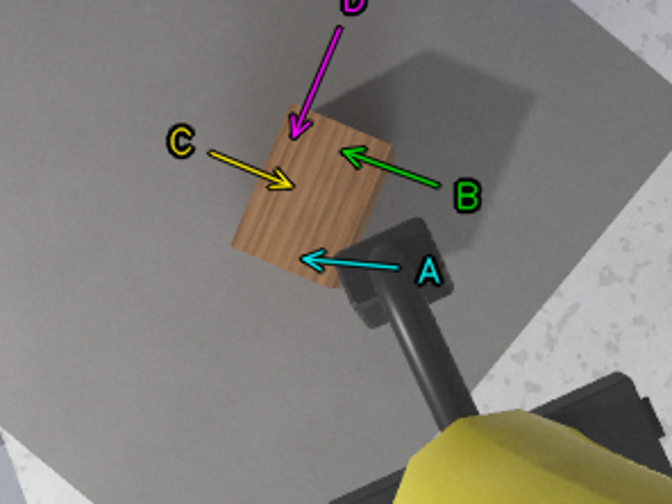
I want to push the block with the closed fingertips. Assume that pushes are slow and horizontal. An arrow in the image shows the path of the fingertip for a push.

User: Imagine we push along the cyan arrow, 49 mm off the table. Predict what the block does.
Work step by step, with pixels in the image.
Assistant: The push goes from [397, 267] to [304, 259].
In the image, it goes mostly left.
The center of mass is at [316, 198].
The push's line passes below the center of mass.
Pushing left, below the center of mass, turns it clockwise.
Answer: It slides, and turns clockwise by about 30° (seen from above).
